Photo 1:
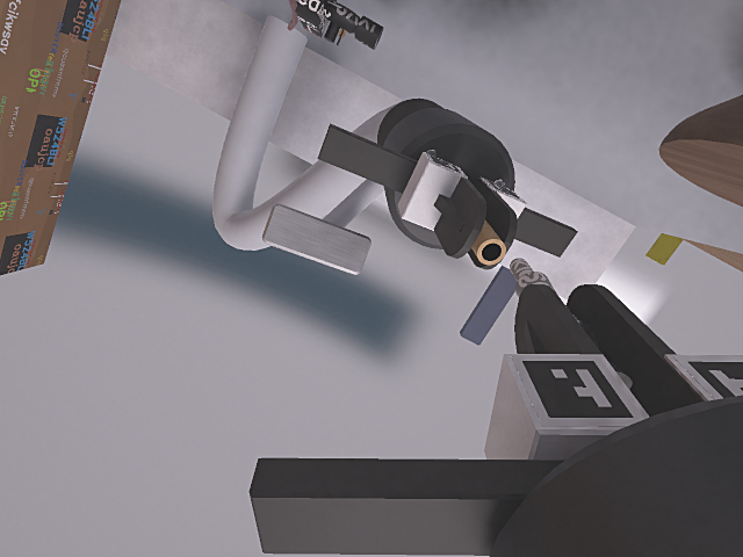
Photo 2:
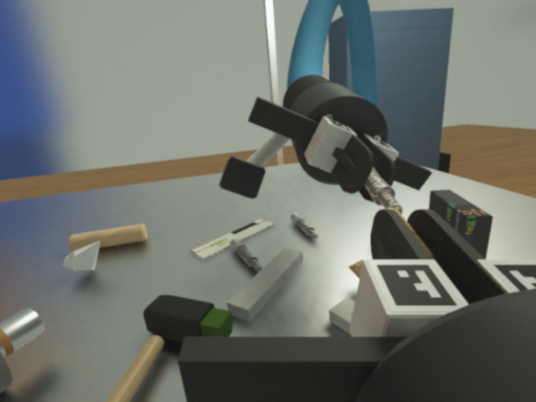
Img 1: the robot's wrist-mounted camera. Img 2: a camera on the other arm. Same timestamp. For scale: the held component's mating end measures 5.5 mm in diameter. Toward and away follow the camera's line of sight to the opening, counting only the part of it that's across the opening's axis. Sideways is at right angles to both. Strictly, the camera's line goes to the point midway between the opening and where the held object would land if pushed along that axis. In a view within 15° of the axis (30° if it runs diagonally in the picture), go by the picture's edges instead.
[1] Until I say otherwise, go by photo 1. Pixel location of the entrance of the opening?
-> (491, 252)

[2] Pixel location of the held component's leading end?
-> (516, 263)

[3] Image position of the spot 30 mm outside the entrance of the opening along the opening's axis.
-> (525, 302)

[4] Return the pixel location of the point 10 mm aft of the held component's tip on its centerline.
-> (527, 279)

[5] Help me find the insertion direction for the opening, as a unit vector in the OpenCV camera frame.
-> [-0.03, -0.48, 0.88]

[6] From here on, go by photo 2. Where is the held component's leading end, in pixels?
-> (397, 213)

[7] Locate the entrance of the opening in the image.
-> (387, 218)

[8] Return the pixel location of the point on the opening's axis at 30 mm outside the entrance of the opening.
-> (364, 183)

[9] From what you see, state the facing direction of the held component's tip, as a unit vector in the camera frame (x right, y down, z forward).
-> [0.04, 0.48, -0.88]

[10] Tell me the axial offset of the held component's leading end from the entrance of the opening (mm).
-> 6 mm

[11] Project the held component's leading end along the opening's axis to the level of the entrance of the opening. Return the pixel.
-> (404, 221)

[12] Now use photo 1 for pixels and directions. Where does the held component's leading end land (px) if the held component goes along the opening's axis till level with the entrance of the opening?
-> (510, 255)

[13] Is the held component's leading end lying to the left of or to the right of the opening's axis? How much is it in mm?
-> right, 4 mm

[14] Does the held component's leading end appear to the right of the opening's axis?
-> yes

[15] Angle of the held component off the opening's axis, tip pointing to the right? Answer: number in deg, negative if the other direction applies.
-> 2

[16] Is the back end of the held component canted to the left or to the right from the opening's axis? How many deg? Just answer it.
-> left, 2°

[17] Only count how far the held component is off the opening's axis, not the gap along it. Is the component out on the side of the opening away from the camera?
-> Yes

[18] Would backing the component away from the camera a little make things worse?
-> Yes

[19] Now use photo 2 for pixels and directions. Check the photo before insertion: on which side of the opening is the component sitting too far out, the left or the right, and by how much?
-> The right, 4 mm

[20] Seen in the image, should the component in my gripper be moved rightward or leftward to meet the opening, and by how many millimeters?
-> Leftward, 4 mm
